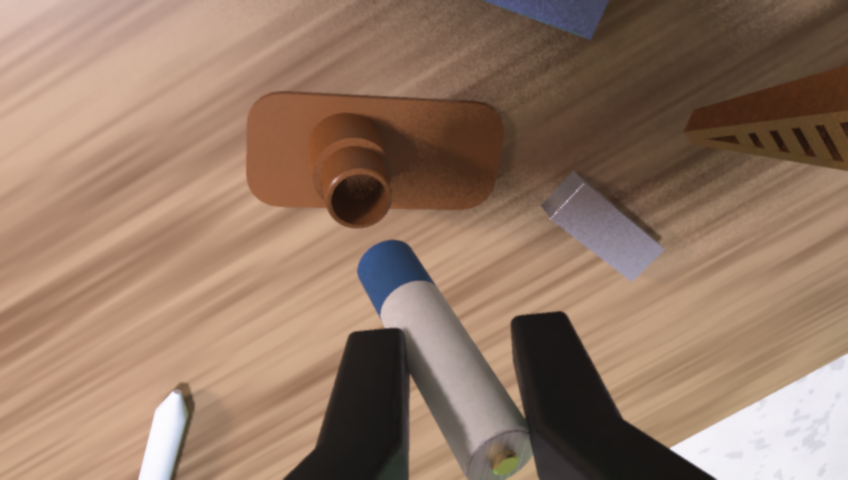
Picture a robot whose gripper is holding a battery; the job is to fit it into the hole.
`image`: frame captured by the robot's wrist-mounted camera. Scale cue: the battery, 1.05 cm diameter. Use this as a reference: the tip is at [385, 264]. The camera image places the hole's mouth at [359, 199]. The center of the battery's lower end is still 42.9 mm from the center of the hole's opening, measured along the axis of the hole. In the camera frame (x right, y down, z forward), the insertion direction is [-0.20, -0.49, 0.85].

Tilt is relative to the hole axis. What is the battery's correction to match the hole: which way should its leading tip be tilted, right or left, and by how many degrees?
Right, 9 degrees
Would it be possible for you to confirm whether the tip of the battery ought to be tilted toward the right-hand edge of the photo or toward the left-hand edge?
It ought to be tilted toward the right-hand edge.
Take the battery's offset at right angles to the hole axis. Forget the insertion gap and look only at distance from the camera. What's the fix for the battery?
Move it away from the camera.
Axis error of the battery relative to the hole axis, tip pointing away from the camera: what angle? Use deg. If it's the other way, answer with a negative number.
-8
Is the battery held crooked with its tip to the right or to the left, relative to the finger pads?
left
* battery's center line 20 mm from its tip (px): [430, 338]
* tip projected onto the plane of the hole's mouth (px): [355, 164]
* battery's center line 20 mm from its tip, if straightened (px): [406, 332]
